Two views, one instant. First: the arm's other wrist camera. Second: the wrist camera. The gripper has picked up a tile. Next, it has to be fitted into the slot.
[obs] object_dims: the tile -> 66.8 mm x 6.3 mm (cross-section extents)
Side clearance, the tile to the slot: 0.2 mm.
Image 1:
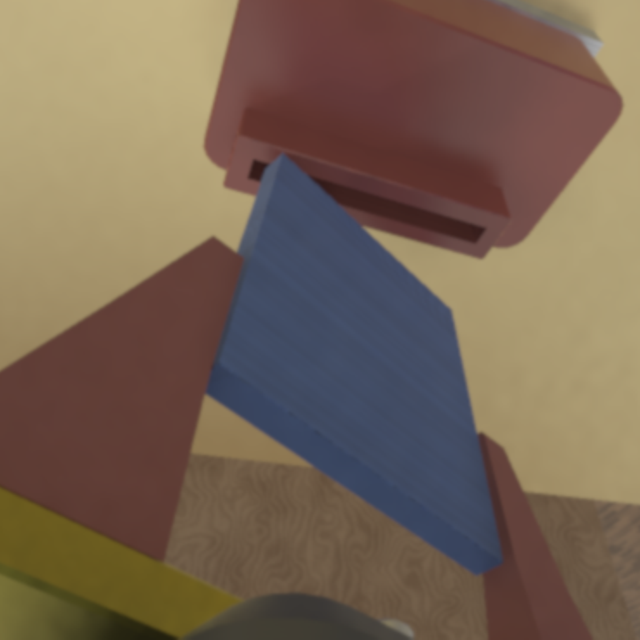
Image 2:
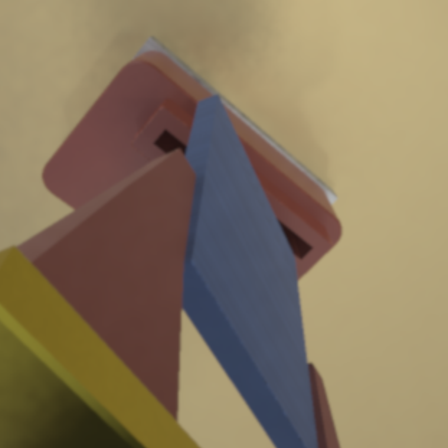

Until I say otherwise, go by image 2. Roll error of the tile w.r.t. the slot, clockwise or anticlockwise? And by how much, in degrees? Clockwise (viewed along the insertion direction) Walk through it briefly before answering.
Across its leading end, its midline runs from (242, 190) to (260, 183)
Matched to the slot, that would run from (245, 193) to (257, 180)
So it's rolled about 26° clockwise
Final answer: 26° clockwise

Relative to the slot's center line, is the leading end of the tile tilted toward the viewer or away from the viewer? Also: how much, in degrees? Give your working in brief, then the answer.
Leading end at (251, 187)
50 mm back along its center line: (251, 301)
If it were straight, that would be at (262, 268)
The difference has a component of 33.7 px away from the viewer
At about 3.73 px/mm, that's 33.7 / 3.73 = 9.0 mm
Its rear end leans asin(9.0 / 50) = 10° that way, so its leading end points toward the viewer
Final answer: 10° toward

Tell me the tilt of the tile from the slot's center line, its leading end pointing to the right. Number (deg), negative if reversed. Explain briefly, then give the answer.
Leading end at (251, 187)
50 mm back along its center line: (251, 301)
If it were straight, that would be at (262, 268)
The difference has a component of 13.2 px to the left
At about 4.33 px/mm, that's 13.2 / 4.33 = 3.0 mm
Its rear end leans asin(3.0 / 50) = 3° that way, so its leading end points to the right
Final answer: 3

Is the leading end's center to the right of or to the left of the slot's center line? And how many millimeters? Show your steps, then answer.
Leading end at (251, 187), slot at (237, 198)
Gap along the axis ≈ 7.1 mm
Pushed straight in, it lands at (250, 179)
Its miss has a component of 15.0 px to the right
Scale that way ≈ 2.94 px/mm
Offset = 15.0 / 2.94 = 5.1 mm
Final answer: 5.1 mm right

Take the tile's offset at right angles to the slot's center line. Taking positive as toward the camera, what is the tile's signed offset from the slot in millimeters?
+6.4 mm

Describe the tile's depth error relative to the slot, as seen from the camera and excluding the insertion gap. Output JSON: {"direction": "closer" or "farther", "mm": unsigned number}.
{"direction": "closer", "mm": 6.4}

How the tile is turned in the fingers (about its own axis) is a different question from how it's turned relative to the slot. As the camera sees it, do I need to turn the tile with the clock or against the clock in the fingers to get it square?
against

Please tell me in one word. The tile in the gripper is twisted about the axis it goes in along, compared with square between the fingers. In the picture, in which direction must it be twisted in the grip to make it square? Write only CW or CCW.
CCW

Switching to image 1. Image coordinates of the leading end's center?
(365, 243)

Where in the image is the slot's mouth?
(372, 204)

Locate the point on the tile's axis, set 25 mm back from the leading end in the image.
(365, 301)

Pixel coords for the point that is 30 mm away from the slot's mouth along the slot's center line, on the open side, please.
(376, 286)

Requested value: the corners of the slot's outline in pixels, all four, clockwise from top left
(253, 158), (487, 228), (475, 244), (247, 178)

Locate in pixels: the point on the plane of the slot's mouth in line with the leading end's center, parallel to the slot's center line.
(364, 226)

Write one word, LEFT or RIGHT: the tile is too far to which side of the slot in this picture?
LEFT
